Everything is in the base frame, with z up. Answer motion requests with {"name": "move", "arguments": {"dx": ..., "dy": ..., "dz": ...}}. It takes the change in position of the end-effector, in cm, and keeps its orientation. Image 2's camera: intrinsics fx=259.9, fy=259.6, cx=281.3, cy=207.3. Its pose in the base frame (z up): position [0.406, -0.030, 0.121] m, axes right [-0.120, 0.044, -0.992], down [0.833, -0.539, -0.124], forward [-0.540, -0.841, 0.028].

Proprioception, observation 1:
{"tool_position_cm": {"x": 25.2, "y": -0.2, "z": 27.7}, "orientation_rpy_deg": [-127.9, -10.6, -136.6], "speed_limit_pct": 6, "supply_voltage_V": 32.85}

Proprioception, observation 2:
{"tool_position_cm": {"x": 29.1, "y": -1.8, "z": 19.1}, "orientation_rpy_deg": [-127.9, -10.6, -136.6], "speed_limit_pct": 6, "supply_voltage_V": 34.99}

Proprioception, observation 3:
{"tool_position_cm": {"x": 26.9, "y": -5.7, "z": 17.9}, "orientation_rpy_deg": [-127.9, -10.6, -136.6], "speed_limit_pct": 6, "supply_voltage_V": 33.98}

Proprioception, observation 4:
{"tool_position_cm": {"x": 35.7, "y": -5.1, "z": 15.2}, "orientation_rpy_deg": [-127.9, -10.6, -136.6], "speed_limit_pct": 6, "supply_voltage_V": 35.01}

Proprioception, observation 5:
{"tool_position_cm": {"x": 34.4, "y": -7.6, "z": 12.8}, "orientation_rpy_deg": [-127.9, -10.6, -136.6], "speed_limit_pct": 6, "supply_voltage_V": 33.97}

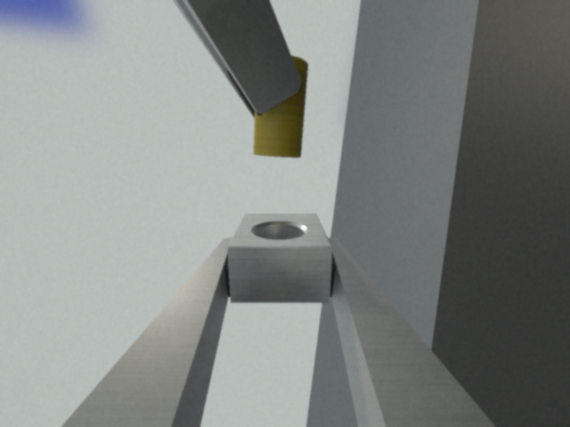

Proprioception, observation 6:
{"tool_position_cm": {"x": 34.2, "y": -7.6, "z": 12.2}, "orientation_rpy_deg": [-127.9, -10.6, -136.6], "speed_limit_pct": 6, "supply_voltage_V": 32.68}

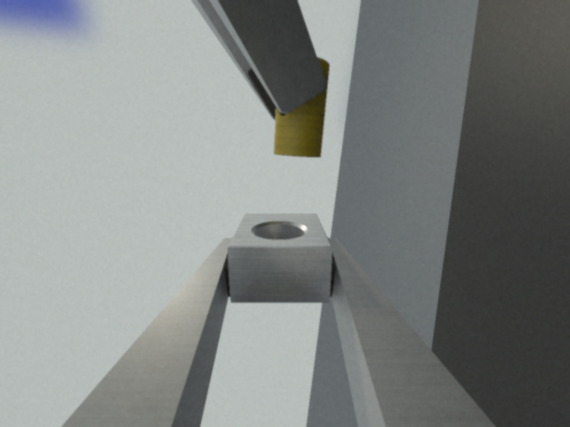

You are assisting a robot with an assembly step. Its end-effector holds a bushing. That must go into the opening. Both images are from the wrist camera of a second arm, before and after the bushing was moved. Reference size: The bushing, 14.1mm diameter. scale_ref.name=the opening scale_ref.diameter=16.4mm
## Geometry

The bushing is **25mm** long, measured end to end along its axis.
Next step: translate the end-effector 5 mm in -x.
{"name": "move", "arguments": {"dx": -0.5, "dy": 0.0, "dz": 0.0}}
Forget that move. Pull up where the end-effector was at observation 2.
{"x": 29.1, "y": -1.8, "z": 19.1}
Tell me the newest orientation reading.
[-127.9, -10.6, -136.6]
